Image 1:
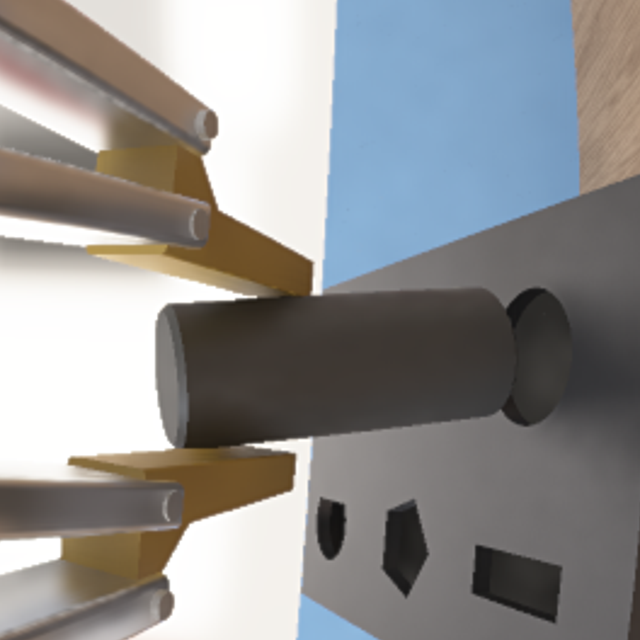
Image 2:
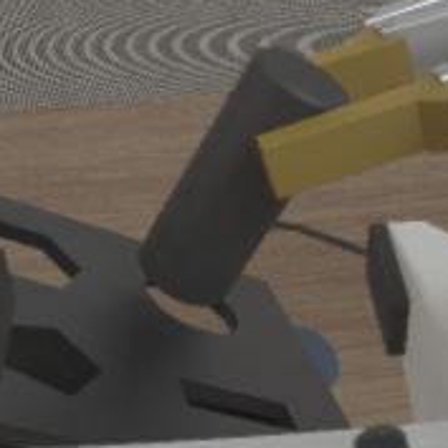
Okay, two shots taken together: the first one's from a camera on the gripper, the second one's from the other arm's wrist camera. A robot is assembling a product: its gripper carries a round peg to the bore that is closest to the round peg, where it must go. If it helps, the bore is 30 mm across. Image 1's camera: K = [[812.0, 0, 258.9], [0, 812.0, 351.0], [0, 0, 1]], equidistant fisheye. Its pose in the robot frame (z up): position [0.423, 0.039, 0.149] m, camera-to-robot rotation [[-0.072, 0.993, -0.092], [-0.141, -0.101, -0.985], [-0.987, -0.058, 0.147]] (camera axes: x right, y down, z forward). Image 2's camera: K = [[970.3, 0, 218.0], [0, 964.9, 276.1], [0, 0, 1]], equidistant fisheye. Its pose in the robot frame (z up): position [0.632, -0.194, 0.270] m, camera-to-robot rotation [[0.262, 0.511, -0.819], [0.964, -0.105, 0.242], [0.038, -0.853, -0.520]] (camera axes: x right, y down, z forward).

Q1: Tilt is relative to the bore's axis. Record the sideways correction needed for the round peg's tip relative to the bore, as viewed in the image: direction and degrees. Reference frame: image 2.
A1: Right, 3°
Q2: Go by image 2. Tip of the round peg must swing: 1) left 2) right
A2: 2
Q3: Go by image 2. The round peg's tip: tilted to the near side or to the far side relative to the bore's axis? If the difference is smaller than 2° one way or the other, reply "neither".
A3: far side
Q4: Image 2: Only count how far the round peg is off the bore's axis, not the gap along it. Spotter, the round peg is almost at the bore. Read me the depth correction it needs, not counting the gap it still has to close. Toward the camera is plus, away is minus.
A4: -2.4 mm
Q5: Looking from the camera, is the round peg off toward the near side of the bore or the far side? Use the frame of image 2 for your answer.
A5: Near side
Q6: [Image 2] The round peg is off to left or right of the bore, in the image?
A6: Left
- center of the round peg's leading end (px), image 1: (484, 351)
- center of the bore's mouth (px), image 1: (528, 356)
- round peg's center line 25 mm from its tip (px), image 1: (381, 360)
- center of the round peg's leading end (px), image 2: (180, 274)
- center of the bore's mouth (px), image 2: (192, 302)
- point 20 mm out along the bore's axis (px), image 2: (223, 245)
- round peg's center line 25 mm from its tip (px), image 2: (222, 208)
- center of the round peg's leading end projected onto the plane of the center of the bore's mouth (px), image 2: (170, 294)
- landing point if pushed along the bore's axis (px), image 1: (510, 354)
